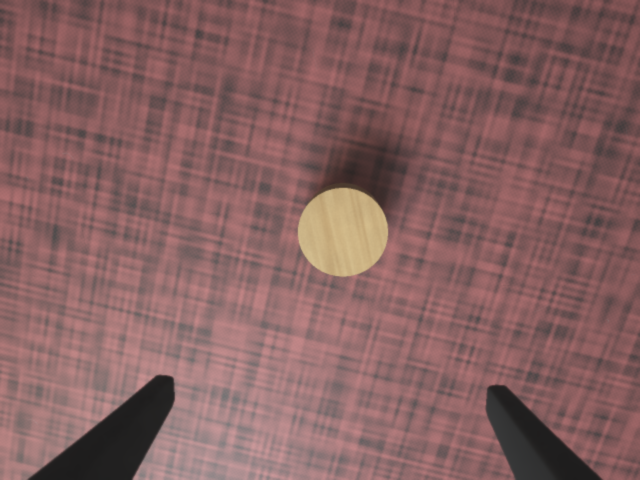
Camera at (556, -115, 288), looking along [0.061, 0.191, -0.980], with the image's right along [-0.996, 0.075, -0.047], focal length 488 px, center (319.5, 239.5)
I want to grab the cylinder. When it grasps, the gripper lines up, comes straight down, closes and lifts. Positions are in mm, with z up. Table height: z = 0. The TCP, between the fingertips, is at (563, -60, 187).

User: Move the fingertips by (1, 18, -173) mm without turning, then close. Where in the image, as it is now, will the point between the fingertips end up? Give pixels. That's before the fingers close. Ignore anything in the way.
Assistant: (337, 272)

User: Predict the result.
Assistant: It slips out as the fingers close.

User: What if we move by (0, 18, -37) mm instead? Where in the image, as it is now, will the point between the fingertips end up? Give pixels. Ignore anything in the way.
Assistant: (336, 387)

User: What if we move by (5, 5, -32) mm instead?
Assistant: (316, 357)

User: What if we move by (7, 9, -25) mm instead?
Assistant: (308, 378)
